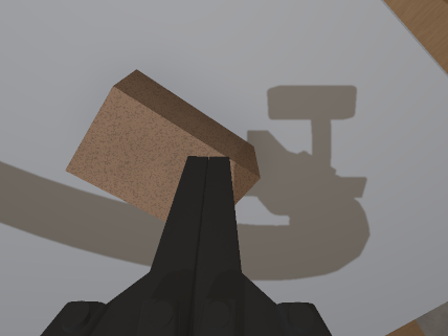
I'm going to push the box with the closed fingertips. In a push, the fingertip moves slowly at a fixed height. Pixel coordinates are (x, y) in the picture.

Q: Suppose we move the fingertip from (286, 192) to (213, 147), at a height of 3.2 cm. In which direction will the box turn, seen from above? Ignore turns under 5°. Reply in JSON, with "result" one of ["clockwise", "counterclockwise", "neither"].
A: {"result": "counterclockwise"}

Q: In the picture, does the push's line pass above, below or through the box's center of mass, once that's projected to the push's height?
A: Above it

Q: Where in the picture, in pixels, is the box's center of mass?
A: (170, 157)

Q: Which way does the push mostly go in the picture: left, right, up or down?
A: left
